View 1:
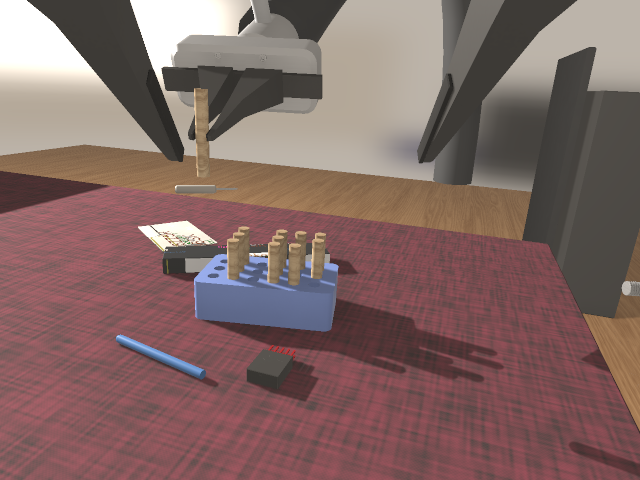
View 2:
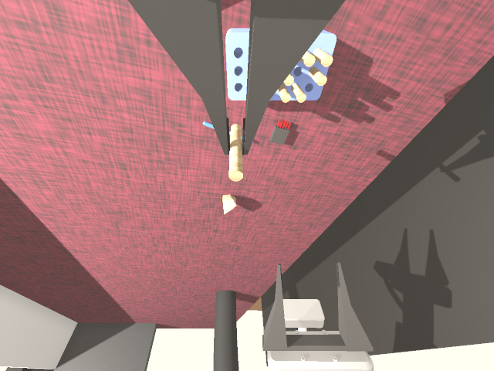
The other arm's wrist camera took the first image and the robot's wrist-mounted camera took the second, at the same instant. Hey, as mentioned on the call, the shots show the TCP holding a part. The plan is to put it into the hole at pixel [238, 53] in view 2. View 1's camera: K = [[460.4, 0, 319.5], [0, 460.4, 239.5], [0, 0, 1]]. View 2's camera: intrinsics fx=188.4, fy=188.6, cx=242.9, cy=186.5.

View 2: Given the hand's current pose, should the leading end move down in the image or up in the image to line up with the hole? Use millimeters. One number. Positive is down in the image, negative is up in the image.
-34.0
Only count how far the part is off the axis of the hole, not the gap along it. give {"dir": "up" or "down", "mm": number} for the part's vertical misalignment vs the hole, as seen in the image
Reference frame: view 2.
{"dir": "down", "mm": 34.0}
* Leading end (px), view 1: (203, 176)
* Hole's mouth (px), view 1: (225, 261)
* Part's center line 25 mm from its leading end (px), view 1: (202, 135)
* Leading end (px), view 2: (236, 128)
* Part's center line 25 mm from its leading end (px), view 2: (236, 148)
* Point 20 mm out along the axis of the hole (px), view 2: (238, 58)
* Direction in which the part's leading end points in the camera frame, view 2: [-0.03, -0.71, 0.70]
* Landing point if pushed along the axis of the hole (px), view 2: (236, 94)
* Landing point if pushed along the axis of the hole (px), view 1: (206, 278)
